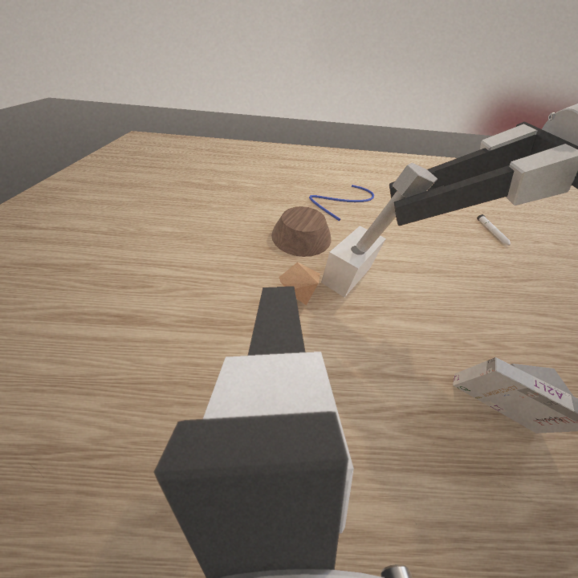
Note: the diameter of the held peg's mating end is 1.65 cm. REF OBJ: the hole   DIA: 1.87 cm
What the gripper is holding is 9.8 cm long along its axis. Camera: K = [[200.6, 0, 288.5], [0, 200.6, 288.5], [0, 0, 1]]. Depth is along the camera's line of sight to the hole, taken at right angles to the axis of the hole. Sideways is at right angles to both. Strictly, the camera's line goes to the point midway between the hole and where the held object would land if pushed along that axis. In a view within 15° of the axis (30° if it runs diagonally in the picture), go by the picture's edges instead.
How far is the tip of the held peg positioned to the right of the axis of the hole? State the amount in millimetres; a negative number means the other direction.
3
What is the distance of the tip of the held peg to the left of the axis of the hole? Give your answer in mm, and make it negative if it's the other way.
-3
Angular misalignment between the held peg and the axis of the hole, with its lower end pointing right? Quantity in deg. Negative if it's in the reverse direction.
-13
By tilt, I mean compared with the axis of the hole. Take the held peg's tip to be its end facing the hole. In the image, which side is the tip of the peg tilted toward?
Left
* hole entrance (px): (357, 250)
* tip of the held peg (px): (361, 247)
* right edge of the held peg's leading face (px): (367, 250)
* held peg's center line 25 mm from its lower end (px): (373, 232)
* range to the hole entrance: 28.6 cm
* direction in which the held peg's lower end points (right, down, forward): [-0.29, 0.56, 0.78]
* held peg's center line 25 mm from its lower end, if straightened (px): (368, 231)
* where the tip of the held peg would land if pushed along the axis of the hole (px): (360, 250)
